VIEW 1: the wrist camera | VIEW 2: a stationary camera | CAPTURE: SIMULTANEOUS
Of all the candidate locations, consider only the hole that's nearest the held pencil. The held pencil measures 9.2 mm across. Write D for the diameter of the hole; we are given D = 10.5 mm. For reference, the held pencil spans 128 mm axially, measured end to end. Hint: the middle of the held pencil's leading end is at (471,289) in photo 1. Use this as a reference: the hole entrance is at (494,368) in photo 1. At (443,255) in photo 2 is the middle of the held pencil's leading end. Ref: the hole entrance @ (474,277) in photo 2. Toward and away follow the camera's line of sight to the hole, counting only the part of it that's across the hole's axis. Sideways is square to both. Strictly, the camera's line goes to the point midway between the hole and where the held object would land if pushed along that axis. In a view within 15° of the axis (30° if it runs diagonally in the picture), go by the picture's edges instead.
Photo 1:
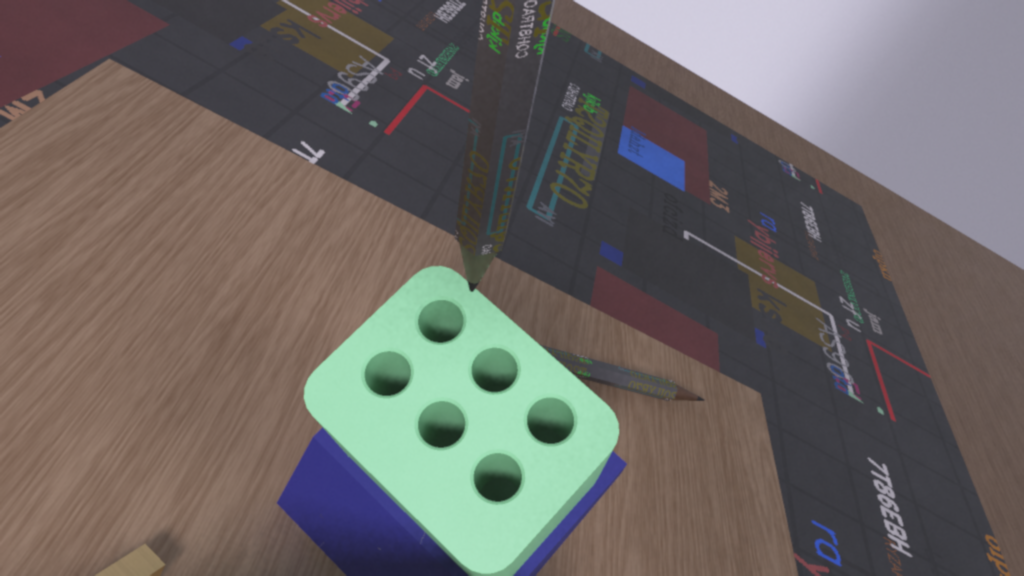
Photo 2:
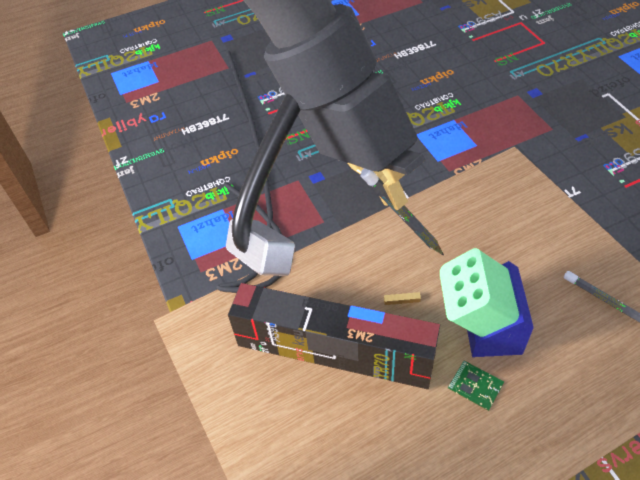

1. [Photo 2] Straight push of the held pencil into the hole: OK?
Not yet. Tilt the held pencil's back end 10° down in the image and 6° away from the camera, pivoting on its leading end. Move the held pencil 2 mm down in the image and 4 mm towards the camera. Then slide it straight in.
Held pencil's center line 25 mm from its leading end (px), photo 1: (484,211)
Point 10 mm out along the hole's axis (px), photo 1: (493,356)
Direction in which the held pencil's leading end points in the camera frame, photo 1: [-0.12, 0.50, 0.86]
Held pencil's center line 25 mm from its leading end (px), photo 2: (430,240)
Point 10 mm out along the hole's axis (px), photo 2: (467,273)
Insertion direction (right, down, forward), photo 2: [0.73, 0.40, 0.56]
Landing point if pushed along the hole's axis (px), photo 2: (473,273)
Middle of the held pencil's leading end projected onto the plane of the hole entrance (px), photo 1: (479,357)
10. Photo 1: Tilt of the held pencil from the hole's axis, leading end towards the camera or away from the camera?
Towards
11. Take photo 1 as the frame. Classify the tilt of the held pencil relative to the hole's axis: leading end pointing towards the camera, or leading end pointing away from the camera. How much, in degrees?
8° towards
